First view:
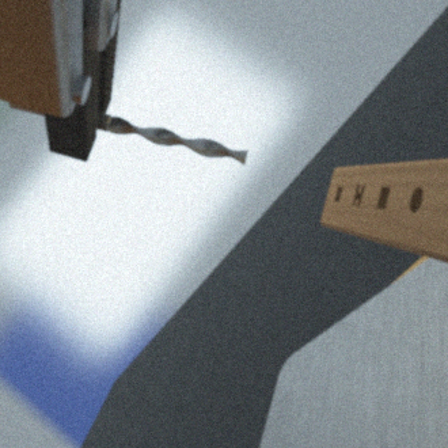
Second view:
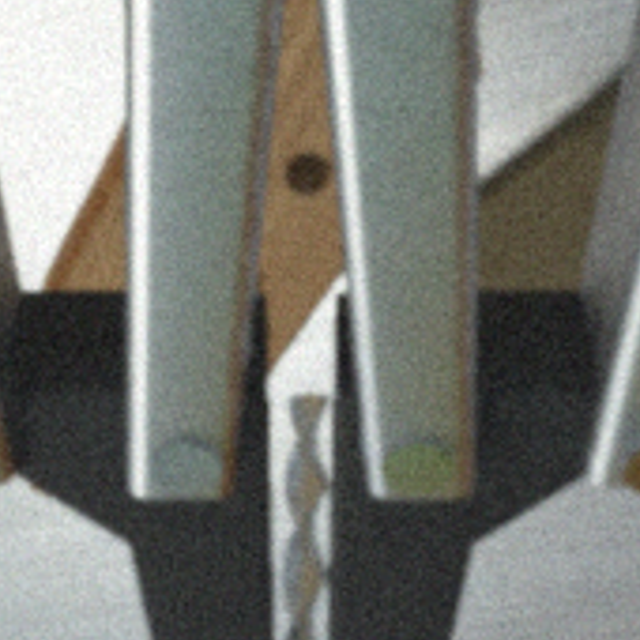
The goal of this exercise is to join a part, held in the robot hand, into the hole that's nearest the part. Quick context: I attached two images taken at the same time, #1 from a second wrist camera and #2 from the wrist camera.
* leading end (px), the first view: (246, 157)
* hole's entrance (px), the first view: (415, 200)
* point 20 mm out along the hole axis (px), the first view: (317, 173)
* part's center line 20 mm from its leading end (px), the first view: (159, 136)
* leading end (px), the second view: (308, 399)
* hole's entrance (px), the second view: (308, 174)
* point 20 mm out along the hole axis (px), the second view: (309, 289)
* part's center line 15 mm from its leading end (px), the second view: (305, 517)
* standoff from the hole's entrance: 34.8 mm
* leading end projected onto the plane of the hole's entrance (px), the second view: (307, 188)
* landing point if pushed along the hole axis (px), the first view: (411, 203)

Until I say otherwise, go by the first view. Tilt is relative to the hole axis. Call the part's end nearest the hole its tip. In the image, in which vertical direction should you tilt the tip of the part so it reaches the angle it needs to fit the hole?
Down

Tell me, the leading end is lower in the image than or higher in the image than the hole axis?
lower

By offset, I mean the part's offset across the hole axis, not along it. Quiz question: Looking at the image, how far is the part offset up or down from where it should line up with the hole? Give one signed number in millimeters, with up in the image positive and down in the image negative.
-0.9 mm

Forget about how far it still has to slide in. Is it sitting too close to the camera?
No

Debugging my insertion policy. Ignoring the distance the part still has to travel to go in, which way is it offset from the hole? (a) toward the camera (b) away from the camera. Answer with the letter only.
b

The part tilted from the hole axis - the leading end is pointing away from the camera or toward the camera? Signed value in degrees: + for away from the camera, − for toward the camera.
-5

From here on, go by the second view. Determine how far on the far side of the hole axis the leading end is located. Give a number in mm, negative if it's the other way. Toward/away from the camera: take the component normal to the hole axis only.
1.8
